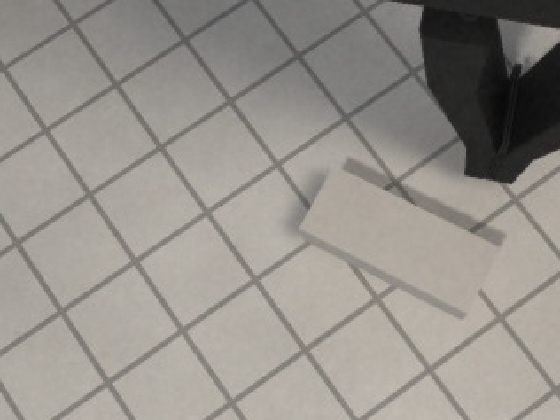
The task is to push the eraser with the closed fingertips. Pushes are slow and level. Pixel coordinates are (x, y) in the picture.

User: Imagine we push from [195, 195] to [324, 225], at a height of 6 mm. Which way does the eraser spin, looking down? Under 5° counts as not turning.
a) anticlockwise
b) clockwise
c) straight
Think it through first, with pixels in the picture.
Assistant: In the picture, it goes mostly right.
The center of mass is at [398, 243].
The push's line passes through the center of mass.
Pushing right, through the center of mass, slides it with almost no turn.
Answer: c
